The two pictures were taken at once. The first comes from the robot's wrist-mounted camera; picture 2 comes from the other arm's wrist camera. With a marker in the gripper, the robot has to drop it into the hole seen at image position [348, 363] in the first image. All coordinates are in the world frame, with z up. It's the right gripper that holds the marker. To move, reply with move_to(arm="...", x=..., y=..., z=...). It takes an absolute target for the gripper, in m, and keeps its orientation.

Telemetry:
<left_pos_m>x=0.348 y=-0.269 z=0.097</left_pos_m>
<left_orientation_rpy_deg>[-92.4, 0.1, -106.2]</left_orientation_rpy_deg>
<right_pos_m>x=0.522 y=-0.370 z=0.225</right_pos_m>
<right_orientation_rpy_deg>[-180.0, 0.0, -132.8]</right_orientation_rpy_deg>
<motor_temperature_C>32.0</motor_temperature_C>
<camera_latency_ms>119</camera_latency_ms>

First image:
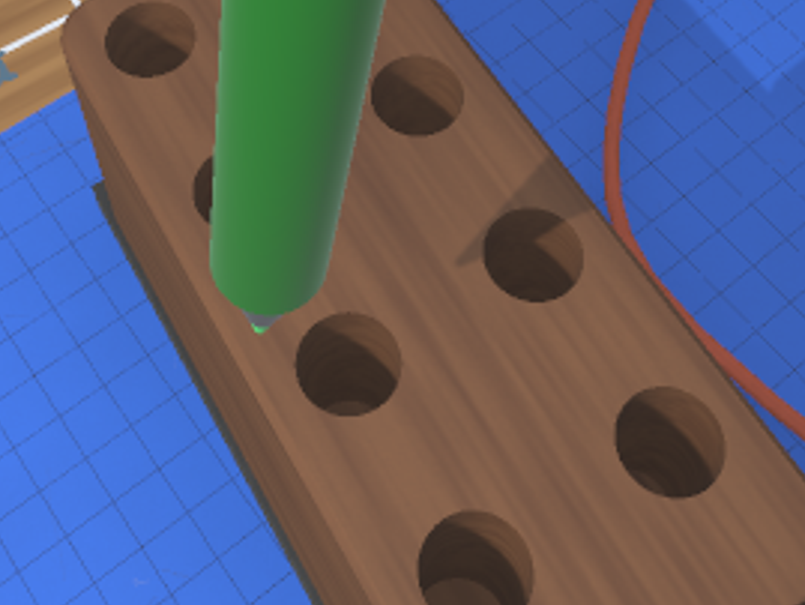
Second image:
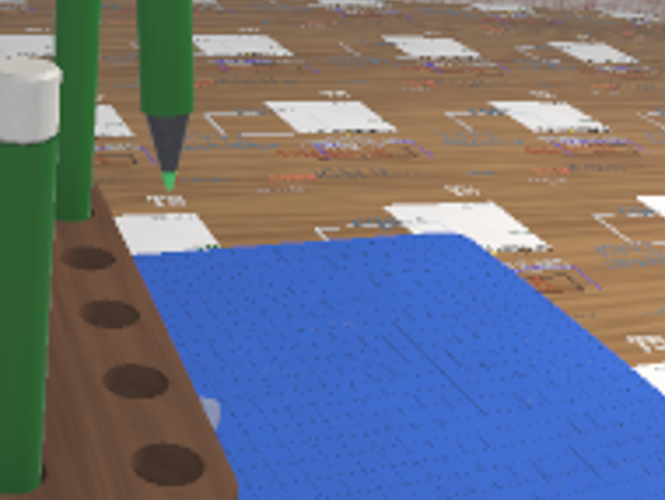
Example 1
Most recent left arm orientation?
[-92.4, 0.1, -106.2]
